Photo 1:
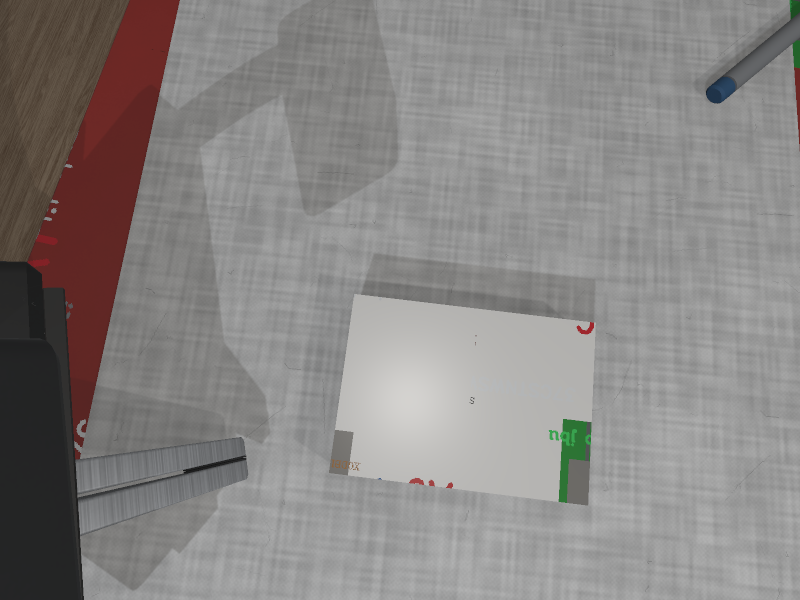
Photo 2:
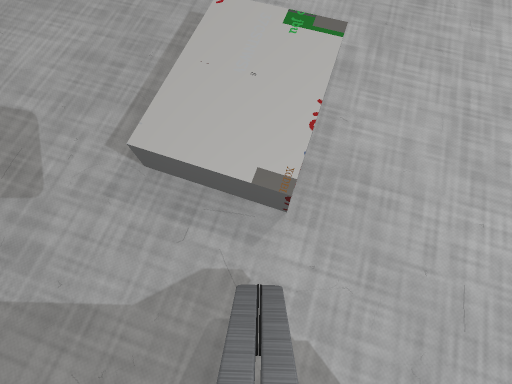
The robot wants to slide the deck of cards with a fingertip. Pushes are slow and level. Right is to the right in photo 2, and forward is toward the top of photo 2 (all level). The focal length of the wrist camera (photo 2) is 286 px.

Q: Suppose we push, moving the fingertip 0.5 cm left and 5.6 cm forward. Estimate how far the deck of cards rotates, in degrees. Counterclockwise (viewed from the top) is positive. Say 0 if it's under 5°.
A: 0
